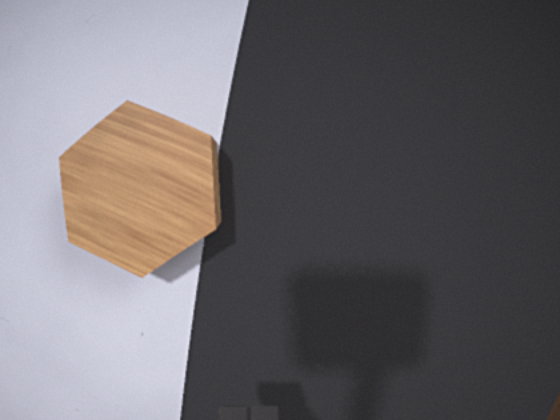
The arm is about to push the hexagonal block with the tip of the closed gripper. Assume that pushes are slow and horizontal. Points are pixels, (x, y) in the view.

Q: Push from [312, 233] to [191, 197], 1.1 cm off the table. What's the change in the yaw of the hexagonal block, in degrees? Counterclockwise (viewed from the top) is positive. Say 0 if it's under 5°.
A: 0
